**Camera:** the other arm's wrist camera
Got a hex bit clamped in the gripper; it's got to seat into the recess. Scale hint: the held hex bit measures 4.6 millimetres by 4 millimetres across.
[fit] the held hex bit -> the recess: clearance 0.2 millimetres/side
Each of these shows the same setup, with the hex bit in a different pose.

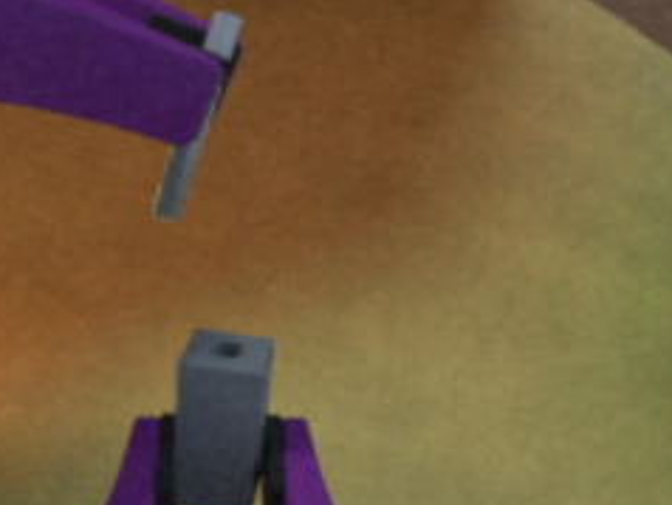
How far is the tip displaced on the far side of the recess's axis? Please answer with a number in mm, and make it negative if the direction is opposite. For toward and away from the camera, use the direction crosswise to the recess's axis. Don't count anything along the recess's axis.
18.8
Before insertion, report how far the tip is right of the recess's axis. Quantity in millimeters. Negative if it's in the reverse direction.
-9.6

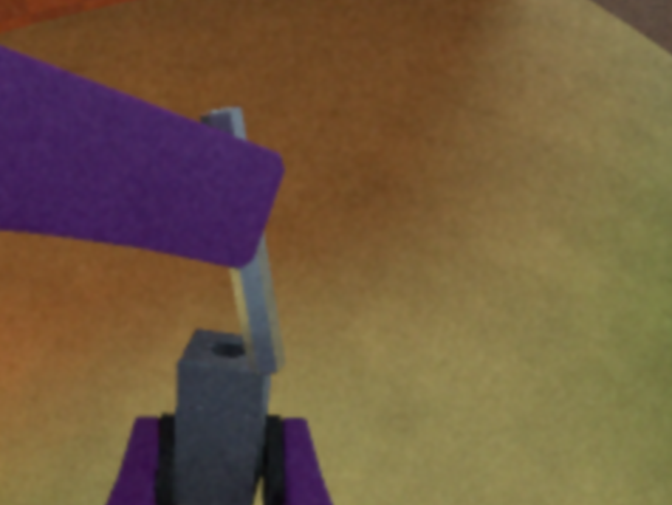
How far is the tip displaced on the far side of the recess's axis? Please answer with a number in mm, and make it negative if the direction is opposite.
-7.5
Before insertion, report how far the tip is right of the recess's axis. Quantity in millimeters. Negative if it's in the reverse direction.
5.3

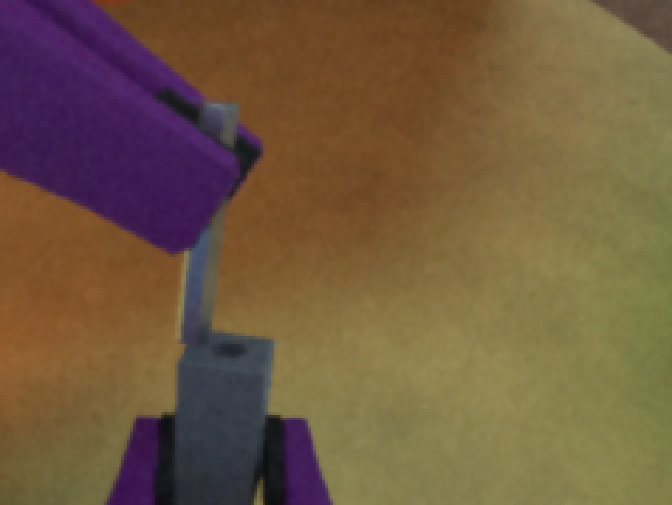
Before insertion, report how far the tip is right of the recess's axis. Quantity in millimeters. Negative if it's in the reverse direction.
-4.8

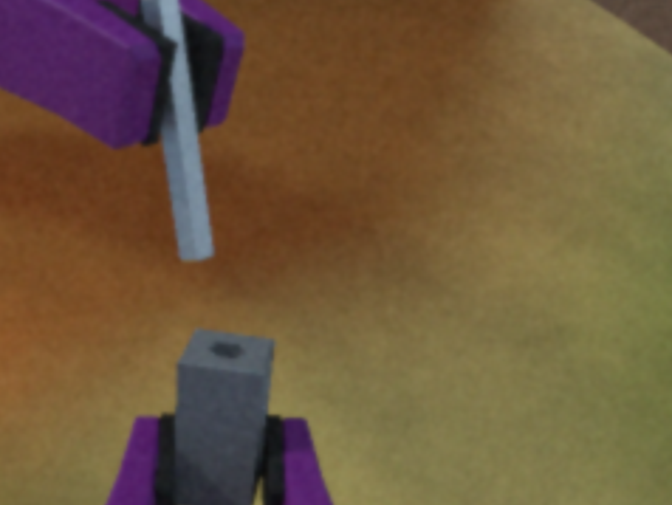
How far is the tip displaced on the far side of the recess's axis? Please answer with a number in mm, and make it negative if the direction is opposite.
-2.6
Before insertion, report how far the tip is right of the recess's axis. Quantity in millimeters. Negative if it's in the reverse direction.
-4.6

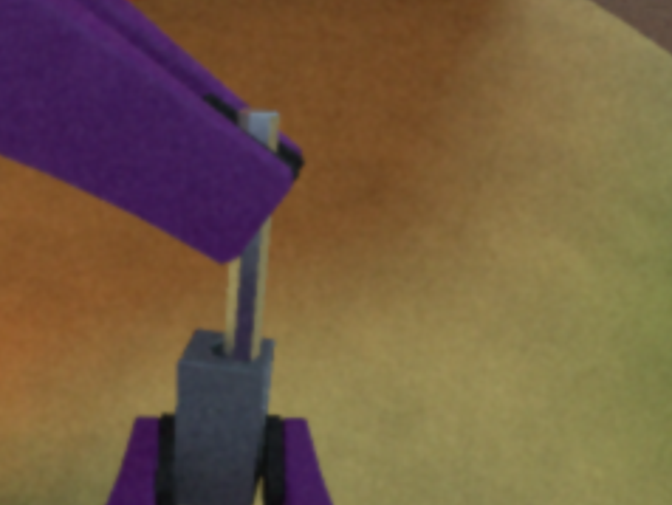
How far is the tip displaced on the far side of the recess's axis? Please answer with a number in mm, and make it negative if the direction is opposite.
-2.1
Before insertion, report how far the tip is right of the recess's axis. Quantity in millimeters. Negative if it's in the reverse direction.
1.8

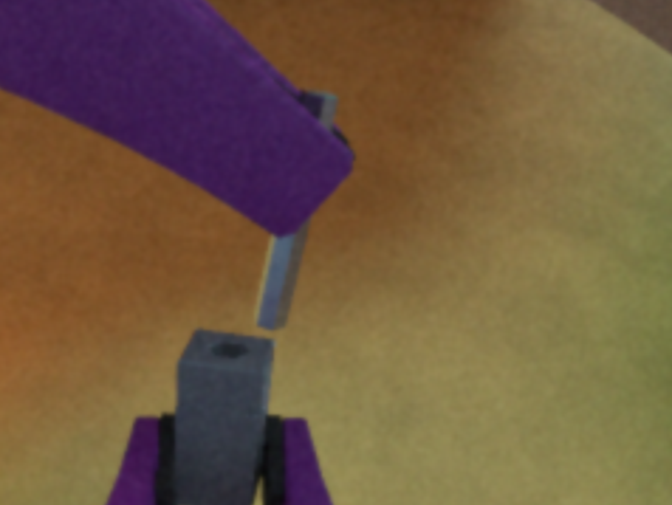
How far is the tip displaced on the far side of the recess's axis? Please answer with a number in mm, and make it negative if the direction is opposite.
3.0
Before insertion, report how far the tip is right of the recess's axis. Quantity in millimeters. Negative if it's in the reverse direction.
5.2

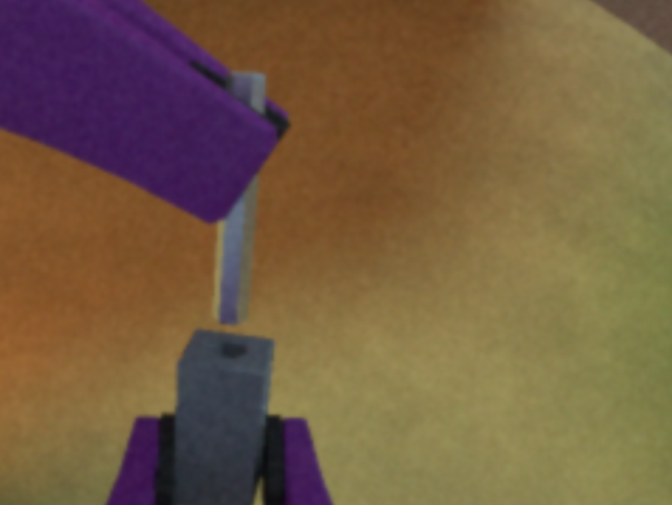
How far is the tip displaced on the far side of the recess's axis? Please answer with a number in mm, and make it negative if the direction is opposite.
0.0
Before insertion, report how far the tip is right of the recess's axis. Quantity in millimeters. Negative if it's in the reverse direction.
0.0
